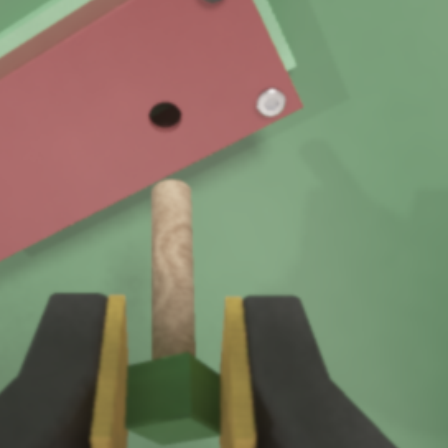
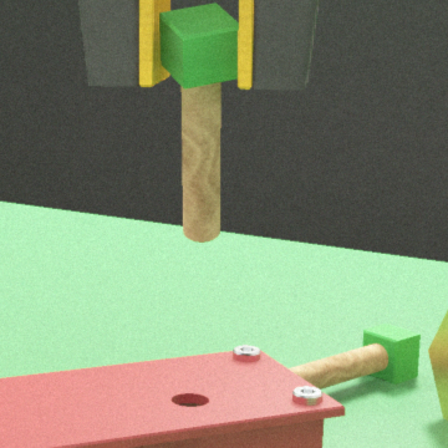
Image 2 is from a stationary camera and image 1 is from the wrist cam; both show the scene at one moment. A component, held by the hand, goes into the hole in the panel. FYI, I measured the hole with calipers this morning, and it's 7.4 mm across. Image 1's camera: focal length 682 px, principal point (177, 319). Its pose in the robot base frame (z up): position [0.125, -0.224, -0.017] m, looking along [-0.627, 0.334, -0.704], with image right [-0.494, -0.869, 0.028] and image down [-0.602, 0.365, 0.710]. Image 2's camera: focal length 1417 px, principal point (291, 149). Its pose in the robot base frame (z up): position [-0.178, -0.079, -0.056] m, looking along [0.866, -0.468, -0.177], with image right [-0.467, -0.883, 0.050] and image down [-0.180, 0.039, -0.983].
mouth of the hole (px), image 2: (190, 400)
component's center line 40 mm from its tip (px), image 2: (200, 44)
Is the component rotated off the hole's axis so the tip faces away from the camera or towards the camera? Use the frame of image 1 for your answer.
towards
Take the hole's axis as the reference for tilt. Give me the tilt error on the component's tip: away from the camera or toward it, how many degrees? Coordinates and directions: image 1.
Toward the camera, 19.1°
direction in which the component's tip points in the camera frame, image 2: [-0.03, 0.87, 0.49]
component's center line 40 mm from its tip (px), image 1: (174, 401)
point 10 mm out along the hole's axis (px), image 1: (166, 141)
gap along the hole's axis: 32 mm
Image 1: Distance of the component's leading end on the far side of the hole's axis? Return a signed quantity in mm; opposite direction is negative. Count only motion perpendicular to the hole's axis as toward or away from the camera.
-3
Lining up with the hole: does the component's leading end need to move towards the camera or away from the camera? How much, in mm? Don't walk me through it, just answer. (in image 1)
away, 3 mm
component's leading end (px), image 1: (171, 190)
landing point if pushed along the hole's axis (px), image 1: (168, 102)
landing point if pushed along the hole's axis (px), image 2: (195, 394)
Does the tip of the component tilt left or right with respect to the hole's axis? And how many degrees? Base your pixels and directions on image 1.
right, 1.0 degrees
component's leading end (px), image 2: (201, 233)
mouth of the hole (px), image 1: (165, 117)
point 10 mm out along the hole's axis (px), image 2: (192, 350)
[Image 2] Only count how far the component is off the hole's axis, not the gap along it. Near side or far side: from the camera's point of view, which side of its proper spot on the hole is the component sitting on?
Far side
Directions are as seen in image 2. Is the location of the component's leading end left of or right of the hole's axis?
right
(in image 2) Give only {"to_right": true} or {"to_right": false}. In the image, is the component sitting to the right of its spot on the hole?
{"to_right": true}
